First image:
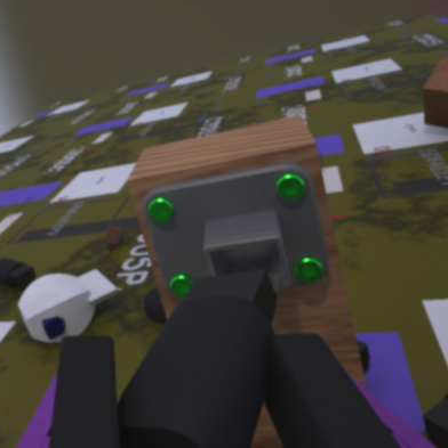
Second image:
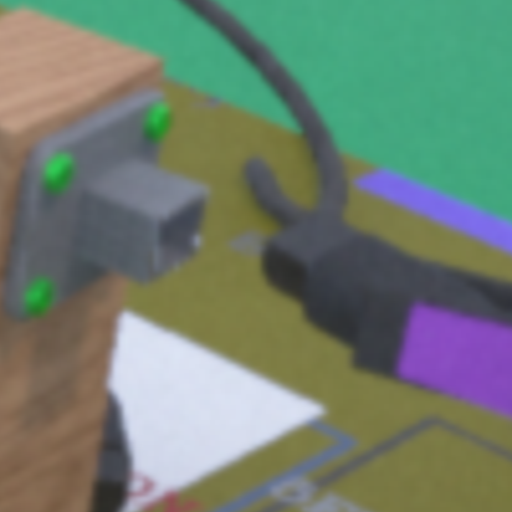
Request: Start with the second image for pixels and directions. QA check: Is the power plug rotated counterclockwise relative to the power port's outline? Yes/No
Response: Yes
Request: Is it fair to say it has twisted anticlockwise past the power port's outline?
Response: Yes
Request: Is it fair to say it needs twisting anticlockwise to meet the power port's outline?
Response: No
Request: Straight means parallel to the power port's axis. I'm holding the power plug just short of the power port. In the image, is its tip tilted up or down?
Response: Up
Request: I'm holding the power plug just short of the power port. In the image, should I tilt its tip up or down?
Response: Down
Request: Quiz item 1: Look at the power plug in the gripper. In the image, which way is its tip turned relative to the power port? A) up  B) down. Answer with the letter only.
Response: A
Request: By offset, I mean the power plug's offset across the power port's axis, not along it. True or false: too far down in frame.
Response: False
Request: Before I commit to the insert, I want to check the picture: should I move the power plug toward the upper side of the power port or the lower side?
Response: Move it toward the lower side in the picture.
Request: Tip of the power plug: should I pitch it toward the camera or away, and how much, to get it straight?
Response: Toward, 14°
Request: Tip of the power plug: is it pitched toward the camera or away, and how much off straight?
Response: Away, 14°
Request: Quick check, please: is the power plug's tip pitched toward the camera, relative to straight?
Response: No
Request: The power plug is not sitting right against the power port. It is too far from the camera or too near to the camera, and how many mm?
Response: Too near to the camera, by 3 mm.
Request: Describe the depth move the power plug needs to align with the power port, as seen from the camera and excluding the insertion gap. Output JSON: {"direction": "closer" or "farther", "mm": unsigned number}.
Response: {"direction": "farther", "mm": 3}
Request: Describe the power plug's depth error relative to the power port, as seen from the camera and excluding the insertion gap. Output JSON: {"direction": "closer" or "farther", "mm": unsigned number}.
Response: {"direction": "closer", "mm": 3}
